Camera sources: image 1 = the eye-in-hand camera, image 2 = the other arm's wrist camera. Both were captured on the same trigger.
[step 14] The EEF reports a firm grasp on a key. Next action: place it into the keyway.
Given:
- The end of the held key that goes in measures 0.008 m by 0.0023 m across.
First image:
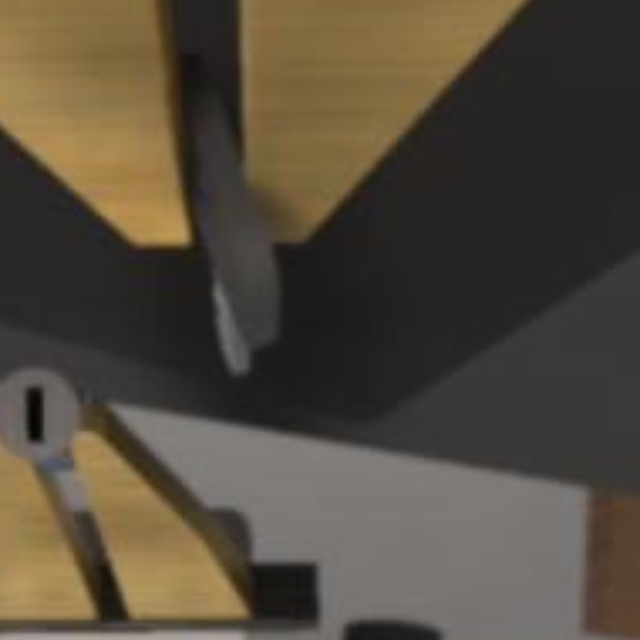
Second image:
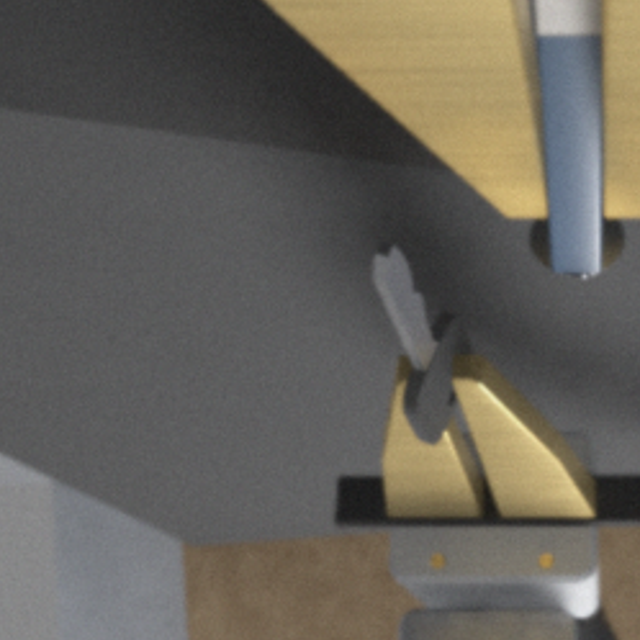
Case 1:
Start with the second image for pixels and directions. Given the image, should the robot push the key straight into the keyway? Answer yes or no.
No. Swing the key's rear end 7.4° towards the camera, pivoting on its tip. Roll it 19.8° clockwise, as seen from its rear end. Shift the key 29.0 mm right and 13.1 mm towards the camera. Then guide it straight in.
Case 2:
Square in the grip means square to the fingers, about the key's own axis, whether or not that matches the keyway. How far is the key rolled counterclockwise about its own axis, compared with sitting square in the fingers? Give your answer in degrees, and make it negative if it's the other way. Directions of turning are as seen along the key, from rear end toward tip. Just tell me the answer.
19.8
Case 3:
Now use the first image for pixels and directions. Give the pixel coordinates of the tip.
(233, 353)
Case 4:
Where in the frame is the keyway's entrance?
(34, 414)
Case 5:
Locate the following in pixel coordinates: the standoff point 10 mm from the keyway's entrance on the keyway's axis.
(21, 406)
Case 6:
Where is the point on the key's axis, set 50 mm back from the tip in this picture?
(221, 192)
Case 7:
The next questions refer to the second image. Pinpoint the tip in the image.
(384, 249)
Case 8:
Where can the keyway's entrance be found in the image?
(577, 237)
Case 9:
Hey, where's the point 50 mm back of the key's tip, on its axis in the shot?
(443, 389)
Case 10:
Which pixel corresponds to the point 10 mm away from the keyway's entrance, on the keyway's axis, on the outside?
(578, 284)
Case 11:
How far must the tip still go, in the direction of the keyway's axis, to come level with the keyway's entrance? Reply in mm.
10.3 mm
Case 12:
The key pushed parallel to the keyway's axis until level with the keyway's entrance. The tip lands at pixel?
(368, 198)
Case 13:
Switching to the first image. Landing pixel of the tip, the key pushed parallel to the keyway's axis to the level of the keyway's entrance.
(234, 365)
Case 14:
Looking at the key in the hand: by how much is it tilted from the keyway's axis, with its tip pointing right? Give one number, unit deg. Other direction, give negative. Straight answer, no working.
0.6
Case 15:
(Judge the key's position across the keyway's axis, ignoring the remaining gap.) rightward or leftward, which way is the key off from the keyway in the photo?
rightward
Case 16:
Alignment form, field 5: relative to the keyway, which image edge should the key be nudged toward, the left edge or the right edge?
Left edge
